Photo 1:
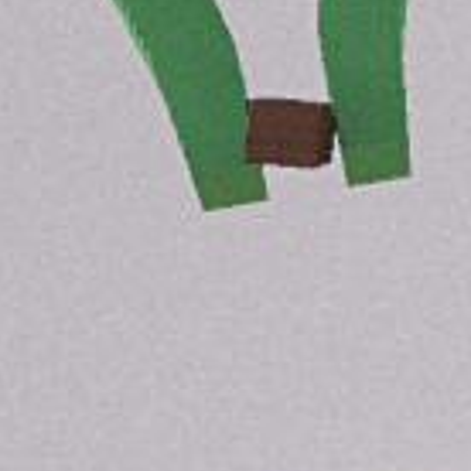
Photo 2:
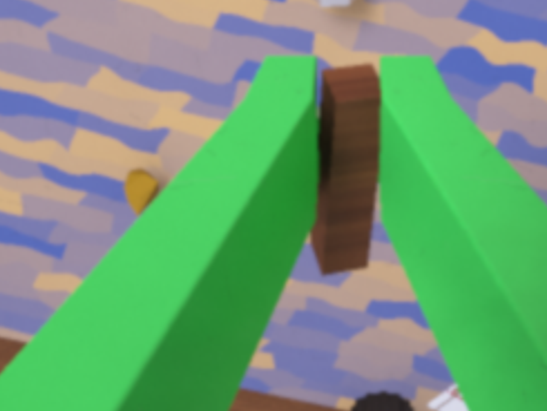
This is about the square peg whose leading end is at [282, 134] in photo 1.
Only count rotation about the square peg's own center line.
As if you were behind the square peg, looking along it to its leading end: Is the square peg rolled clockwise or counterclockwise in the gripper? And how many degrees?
counterclockwise, 16°
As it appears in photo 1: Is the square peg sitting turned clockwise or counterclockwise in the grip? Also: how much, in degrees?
clockwise, 16°
